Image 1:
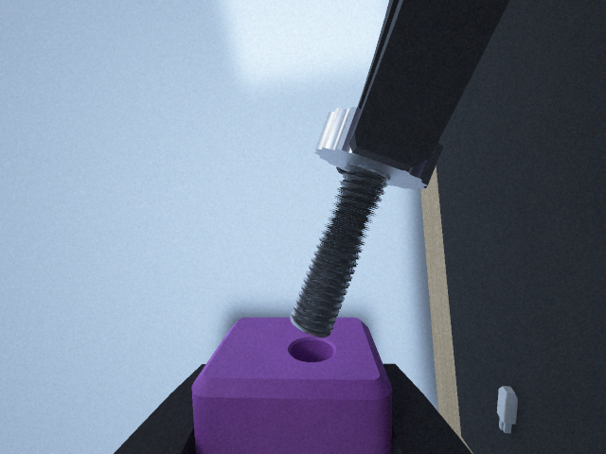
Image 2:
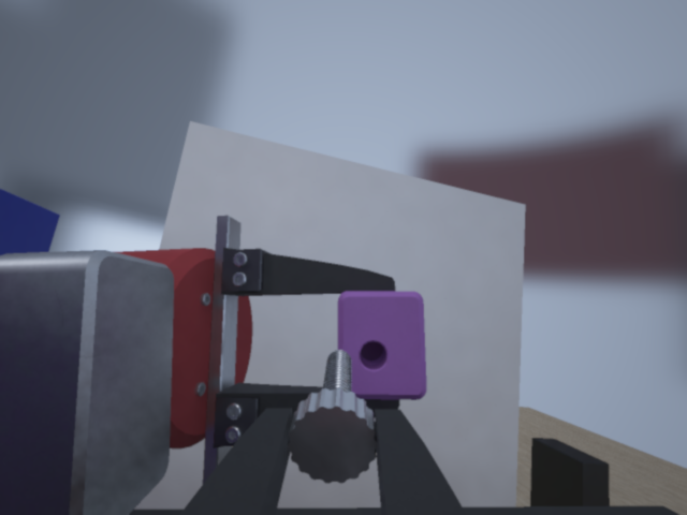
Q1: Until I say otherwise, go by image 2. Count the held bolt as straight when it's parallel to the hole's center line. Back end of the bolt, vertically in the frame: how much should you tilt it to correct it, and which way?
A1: 21°, up
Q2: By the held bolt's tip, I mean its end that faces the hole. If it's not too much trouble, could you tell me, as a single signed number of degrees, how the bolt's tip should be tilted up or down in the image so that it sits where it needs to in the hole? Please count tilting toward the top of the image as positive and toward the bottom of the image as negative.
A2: -21°
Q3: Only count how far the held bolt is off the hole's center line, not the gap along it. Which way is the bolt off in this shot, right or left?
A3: It's off to the left.
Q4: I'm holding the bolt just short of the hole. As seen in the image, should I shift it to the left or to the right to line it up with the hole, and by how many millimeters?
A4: To the right, 11 mm
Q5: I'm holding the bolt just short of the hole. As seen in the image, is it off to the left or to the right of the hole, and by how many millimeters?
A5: To the left, 11 mm
